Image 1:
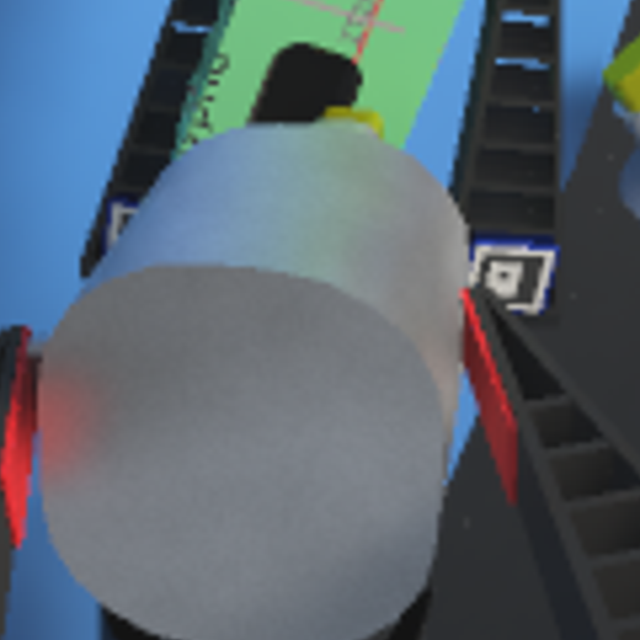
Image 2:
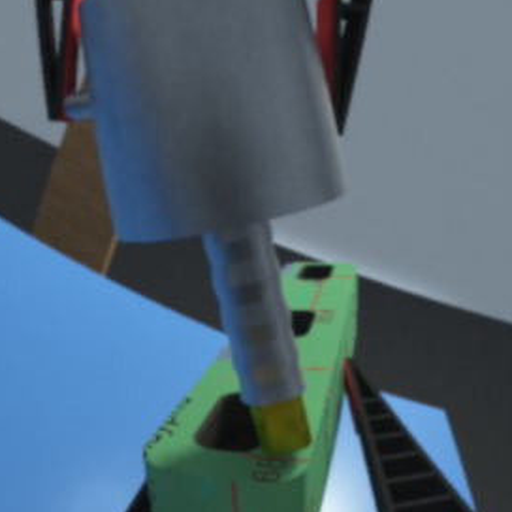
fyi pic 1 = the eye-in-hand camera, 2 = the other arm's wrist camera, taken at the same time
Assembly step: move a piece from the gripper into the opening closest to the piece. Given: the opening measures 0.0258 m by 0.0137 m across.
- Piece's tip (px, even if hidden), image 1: (351, 168)
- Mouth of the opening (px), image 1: (297, 121)
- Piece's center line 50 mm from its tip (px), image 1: (301, 302)
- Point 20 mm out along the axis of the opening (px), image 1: (298, 173)
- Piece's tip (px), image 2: (282, 428)
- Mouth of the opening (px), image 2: (239, 419)
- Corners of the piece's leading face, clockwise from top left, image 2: (255, 412), (297, 403), (313, 446), (265, 458)
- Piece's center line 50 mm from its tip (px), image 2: (232, 214)
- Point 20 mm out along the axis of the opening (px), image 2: (234, 344)
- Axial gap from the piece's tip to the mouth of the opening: 1.5 mm
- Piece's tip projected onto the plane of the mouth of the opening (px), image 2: (282, 434)
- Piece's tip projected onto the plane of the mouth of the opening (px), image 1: (350, 164)
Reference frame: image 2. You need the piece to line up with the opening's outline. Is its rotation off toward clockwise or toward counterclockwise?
It's off toward counterclockwise.
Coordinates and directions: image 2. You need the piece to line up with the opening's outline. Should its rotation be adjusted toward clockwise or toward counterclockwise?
It should be adjusted toward clockwise.
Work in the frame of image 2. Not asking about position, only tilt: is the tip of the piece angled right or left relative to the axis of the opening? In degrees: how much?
Right, 10°
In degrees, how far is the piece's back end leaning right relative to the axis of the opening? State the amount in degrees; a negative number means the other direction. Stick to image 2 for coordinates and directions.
-10
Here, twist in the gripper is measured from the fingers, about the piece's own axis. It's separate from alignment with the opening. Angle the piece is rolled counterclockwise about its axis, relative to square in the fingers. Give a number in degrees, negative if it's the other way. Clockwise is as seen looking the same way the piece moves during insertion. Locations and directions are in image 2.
-5
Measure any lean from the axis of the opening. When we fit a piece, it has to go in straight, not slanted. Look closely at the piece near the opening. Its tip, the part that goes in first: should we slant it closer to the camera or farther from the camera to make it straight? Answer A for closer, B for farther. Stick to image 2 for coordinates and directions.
B
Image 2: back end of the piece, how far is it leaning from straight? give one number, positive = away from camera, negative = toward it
+2°
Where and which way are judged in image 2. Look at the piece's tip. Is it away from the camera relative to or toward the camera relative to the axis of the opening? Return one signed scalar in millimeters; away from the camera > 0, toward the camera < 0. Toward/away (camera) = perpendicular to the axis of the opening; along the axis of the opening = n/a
-7.4
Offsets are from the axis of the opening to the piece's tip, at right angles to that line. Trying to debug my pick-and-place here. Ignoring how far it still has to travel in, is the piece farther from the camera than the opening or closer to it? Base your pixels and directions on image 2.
Closer
